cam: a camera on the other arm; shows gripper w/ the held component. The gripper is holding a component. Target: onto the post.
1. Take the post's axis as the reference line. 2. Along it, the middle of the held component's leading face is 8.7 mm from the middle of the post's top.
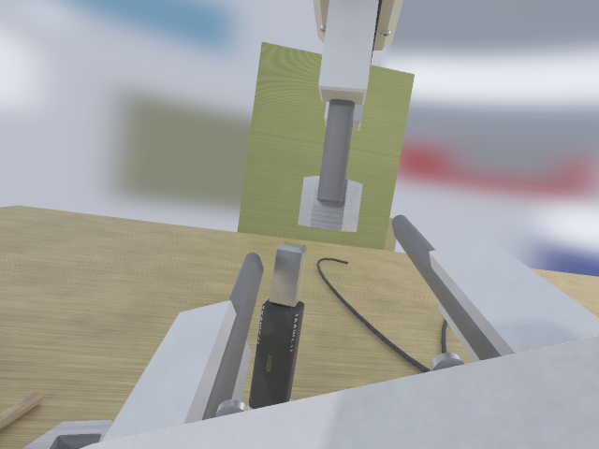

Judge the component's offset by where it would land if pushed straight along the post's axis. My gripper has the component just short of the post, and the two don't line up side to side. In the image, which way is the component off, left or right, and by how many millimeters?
Right, 15.2 mm
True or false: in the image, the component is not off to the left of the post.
True
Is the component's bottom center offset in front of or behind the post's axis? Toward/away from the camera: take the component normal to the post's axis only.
Behind
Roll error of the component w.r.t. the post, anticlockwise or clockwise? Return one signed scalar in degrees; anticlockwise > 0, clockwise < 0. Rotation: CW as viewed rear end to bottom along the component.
3.6
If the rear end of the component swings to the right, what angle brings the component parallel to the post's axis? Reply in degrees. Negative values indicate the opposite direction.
1.2
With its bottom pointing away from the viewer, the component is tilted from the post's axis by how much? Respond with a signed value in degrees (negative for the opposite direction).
-5.3
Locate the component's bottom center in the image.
x=326, y=228
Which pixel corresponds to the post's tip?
x=292, y=244
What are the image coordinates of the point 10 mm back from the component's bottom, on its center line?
x=329, y=209
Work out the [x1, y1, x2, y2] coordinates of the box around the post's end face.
[279, 241, 305, 248]
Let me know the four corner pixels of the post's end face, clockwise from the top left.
x=279, y=244, x=284, y=241, x=305, y=245, x=301, y=248
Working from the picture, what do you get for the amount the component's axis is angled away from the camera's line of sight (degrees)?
88.6°
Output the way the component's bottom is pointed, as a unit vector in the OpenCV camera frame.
[-0.13, 0.99, 0.01]
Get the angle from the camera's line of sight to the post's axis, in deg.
79.8°
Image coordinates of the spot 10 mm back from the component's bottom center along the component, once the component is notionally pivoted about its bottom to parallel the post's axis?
x=329, y=209
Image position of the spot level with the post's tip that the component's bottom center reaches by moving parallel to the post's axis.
x=324, y=245
